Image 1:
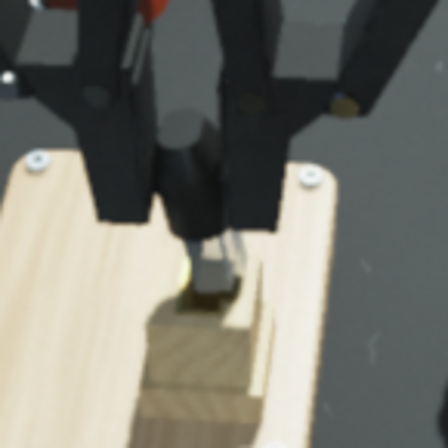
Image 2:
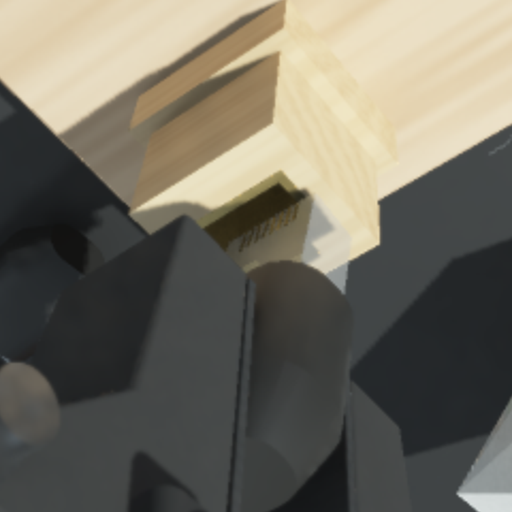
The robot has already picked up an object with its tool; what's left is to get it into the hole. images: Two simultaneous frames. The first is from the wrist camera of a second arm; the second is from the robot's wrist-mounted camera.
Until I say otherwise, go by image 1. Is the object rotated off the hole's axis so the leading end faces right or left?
Right

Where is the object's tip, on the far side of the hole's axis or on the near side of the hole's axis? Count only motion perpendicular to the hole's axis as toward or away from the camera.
Far side

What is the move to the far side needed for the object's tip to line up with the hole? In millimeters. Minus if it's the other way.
-2.7

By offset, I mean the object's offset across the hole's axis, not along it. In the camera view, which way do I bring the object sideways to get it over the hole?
To the left

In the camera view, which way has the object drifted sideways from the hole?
To the right

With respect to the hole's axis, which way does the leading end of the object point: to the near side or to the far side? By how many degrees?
Near side, 1.2 degrees

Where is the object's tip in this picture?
(218, 269)

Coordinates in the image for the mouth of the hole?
(203, 287)

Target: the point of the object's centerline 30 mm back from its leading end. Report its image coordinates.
(186, 151)

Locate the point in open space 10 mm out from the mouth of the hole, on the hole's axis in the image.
(200, 249)

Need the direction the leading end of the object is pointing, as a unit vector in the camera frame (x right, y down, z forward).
[0.14, 0.70, 0.70]

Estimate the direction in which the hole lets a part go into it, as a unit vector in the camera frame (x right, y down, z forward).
[0.00, 0.70, 0.71]

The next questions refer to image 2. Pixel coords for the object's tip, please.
(290, 238)

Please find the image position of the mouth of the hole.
(255, 228)

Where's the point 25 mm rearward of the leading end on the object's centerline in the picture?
(254, 393)

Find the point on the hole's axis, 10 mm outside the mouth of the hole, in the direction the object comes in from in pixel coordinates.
(248, 289)

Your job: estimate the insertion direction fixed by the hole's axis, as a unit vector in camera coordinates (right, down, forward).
[0.02, -0.52, 0.86]

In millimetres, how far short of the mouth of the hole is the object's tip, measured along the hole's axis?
1.7 mm

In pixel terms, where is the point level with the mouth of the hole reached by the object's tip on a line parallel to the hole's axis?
(291, 229)

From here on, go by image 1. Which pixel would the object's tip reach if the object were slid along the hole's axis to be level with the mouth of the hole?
(218, 275)

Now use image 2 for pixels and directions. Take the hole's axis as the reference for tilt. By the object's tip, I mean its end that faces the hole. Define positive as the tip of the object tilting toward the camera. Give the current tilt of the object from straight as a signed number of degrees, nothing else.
-5.8

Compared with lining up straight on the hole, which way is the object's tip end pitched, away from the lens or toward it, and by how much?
Away from the lens, 5.8°
